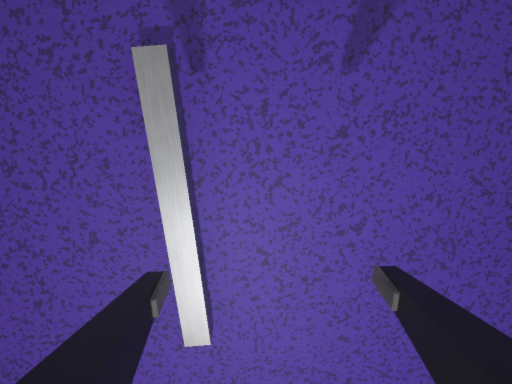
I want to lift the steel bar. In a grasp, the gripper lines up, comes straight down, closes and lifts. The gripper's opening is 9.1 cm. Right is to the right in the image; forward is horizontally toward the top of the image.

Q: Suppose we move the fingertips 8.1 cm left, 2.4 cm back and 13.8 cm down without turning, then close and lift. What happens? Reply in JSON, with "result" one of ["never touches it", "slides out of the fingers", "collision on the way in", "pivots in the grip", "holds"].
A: {"result": "holds"}

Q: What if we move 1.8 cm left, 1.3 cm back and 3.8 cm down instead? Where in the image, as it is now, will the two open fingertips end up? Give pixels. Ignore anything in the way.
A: (156, 261) and (313, 257)

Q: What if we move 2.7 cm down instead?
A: (182, 249) and (352, 245)

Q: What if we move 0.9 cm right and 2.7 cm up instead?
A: (176, 320) and (425, 313)

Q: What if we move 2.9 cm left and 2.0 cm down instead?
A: (122, 256) and (301, 252)
